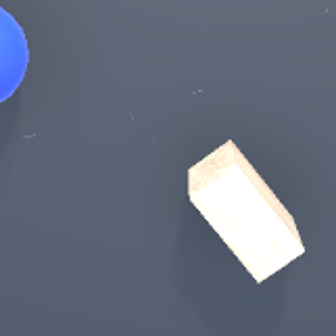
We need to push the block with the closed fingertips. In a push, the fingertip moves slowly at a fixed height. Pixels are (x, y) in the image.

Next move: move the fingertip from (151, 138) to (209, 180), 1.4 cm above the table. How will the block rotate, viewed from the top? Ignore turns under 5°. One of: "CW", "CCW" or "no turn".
no turn
